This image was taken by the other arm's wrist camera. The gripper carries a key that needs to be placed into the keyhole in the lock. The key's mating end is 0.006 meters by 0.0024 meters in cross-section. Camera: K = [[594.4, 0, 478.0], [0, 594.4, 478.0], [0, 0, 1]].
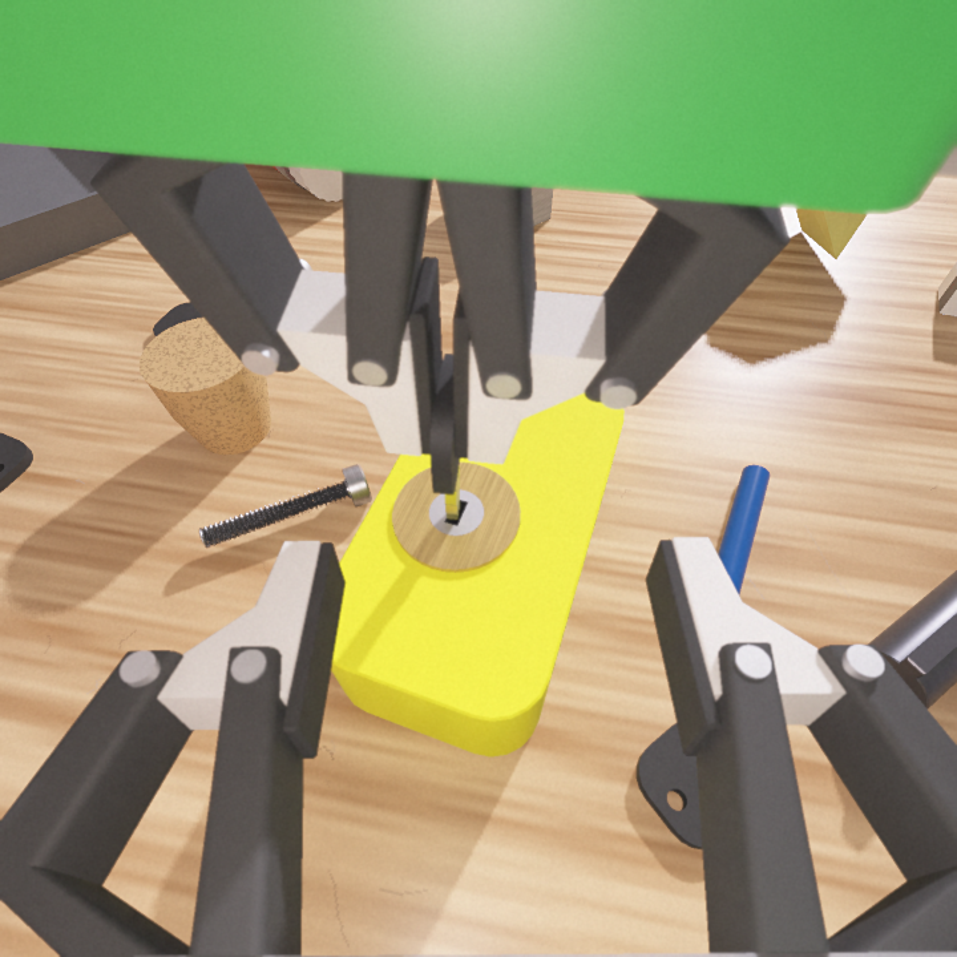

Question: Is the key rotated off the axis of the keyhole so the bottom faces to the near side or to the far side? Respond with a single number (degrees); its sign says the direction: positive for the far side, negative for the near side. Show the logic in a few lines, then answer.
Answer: If it were straight, the key would be seen about 33° from end-on
It's seen about 29° from end-on
Its top leans 33 - 29 = 4° to the near side, so its bottom points to the far side
Answer: 4

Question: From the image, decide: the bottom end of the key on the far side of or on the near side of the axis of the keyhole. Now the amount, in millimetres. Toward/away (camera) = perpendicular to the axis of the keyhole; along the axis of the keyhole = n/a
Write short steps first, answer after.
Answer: Bottom at (452, 515), keyhole at (456, 512)
Gap along the axis ≈ 0.3 mm
Pushed straight in, it lands at (452, 516)
Its miss has a component of 3.7 px to the near side
Scale that way ≈ 3.81 px/mm
Offset = 3.7 / 3.81 = 1.0 mm
Answer: 1.0 mm to the near side

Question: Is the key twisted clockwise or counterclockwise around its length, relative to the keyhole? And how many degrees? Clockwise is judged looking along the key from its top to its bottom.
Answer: 14 degrees counterclockwise

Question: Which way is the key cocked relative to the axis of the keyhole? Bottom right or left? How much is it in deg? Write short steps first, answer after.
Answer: Bottom at (452, 515)
30 mm back along its center line: (450, 431)
If it were straight, that would be at (445, 423)
The difference has a component of 4.4 px right
At about 5.65 px/mm, that's 4.4 / 5.65 = 0.8 mm
Its top leans asin(0.8 / 30) = 2° that way, so its bottom points left
Answer: 2 degrees left
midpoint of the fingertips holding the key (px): (449, 429)
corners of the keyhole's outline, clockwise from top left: (455, 498), (468, 502), (457, 526), (444, 522)
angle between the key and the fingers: 0 degrees
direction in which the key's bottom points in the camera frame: [-0.02, 0.54, 0.84]
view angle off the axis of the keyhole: 34 degrees
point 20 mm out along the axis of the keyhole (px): (452, 454)
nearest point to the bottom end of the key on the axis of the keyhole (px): (456, 511)
